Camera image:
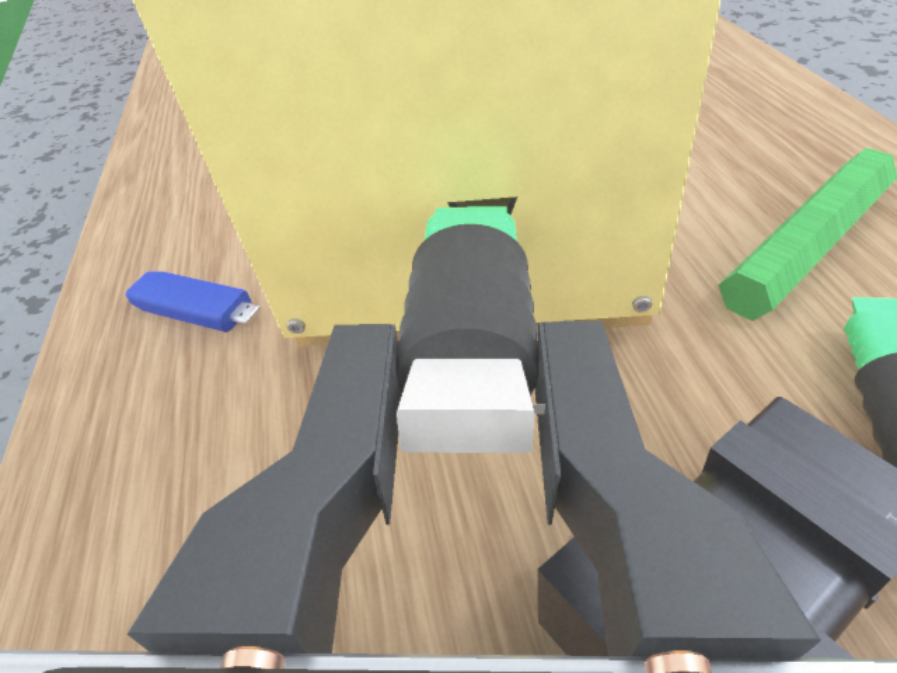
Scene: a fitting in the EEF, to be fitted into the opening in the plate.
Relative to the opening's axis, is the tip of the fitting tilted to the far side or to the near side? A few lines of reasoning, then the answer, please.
If it were straight, the fitting would be seen about 36° from end-on
It's seen about 24° from end-on
Its back end leans 36 - 24 = 12° to the near side, so its tip points to the far side
=> far side
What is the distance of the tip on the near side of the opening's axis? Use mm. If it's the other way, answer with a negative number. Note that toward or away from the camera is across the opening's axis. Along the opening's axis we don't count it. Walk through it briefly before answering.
Tip at (471, 219), opening at (483, 211)
Gap along the axis ≈ 3.0 mm
Pushed straight in, it lands at (471, 212)
Its miss has a component of 0.3 px to the far side
Scale that way ≈ 3.56 px/mm
Offset = 0.3 / 3.56 = 0.1 mm
=> -0.1
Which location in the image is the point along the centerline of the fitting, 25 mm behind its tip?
(469, 271)
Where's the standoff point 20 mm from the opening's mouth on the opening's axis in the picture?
(484, 266)
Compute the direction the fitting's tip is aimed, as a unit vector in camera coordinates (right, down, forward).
[0.04, -0.56, 0.82]
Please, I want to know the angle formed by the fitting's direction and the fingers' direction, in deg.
12°
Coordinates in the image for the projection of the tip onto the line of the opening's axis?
(483, 219)
